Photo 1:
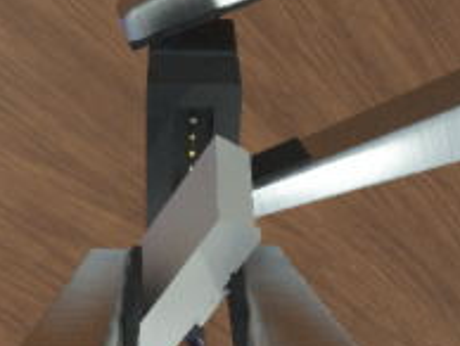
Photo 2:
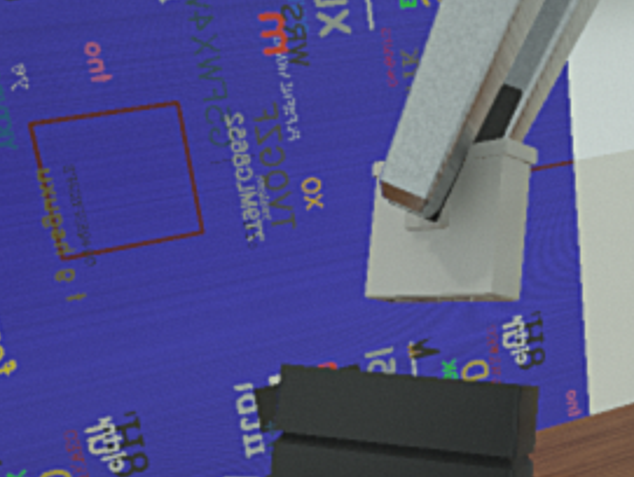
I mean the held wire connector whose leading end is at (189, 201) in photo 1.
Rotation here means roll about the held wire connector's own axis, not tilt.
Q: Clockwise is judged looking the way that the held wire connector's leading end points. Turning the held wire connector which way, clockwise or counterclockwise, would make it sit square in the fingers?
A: Counterclockwise
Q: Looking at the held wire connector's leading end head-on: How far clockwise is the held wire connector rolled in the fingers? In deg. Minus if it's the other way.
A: -31
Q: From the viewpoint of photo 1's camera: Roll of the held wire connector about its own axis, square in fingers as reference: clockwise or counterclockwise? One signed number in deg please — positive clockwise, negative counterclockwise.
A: 31
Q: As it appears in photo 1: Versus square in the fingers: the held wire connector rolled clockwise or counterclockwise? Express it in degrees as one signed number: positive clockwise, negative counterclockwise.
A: 31
